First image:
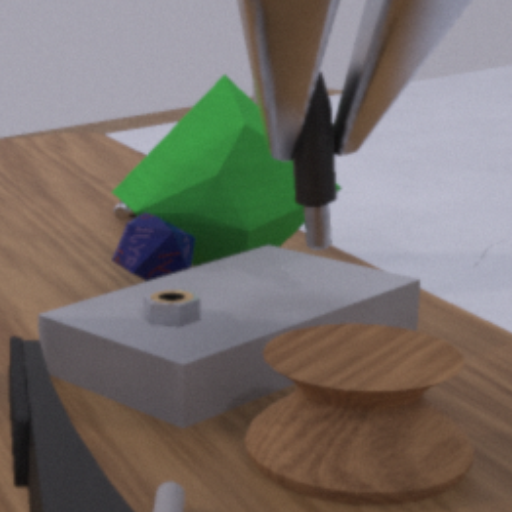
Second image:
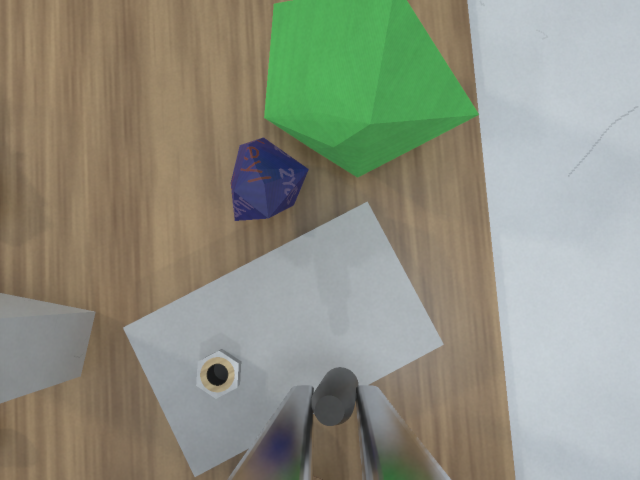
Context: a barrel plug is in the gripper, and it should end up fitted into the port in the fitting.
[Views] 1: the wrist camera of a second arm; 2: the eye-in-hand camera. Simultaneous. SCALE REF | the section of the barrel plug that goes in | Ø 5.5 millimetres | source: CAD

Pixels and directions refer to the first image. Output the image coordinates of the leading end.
(319, 247)
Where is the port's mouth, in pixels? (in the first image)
(171, 296)
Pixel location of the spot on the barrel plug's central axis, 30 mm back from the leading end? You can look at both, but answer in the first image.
(310, 115)
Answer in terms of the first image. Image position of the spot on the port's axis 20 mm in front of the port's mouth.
(171, 209)
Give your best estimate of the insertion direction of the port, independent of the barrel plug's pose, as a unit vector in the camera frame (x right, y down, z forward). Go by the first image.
[0.06, 0.94, 0.35]
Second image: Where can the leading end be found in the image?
(343, 378)
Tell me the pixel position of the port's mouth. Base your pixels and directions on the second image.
(217, 374)
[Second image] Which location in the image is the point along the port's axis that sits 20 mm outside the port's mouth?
(202, 386)
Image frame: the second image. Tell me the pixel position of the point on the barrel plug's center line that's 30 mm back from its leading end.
(333, 401)
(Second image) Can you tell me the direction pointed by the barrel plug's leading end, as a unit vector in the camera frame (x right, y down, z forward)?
[0.11, 0.08, 0.99]
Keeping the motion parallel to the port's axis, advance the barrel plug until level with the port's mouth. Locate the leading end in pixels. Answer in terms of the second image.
(342, 374)
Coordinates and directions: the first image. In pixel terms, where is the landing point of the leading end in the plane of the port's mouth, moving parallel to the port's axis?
(318, 280)
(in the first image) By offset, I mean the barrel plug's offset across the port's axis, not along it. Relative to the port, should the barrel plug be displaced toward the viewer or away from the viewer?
Toward the viewer
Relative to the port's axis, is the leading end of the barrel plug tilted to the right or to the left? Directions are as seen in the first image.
Right
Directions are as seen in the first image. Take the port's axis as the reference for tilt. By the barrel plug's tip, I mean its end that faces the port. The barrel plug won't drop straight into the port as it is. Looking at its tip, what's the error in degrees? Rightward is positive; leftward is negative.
+6°
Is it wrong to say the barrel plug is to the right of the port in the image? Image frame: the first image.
No
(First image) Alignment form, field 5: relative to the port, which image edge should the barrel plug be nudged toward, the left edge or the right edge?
Left edge
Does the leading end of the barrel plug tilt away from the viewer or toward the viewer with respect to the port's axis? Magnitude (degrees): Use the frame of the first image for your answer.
Away, 3°
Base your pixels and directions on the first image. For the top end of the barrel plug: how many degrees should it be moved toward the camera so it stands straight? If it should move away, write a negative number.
-3°
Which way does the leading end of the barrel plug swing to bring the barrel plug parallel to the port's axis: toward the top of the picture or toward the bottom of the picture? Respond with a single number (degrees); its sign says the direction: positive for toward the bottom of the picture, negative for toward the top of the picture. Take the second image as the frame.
1
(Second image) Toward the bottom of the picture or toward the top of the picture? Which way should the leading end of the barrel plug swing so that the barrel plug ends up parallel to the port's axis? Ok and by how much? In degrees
Down, 1°
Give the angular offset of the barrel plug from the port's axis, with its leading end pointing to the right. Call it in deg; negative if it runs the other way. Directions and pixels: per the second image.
6
